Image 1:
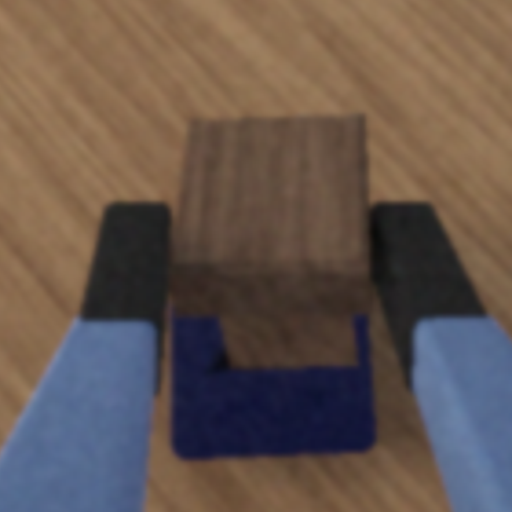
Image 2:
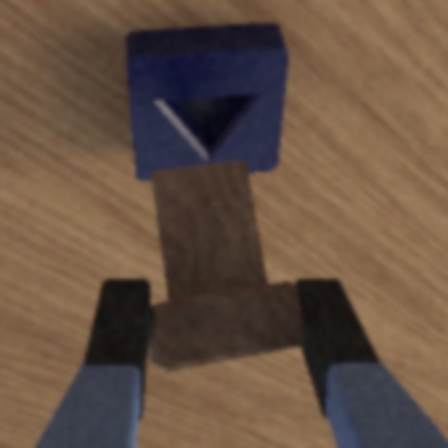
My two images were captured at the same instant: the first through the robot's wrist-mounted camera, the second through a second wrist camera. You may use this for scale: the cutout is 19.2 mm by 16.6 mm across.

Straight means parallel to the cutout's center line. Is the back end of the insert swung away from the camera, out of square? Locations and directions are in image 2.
Yes
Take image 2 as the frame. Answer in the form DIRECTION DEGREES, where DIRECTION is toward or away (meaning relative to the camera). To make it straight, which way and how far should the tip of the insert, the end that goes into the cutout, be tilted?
away 32
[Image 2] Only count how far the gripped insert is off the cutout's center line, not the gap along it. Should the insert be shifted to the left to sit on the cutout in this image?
No
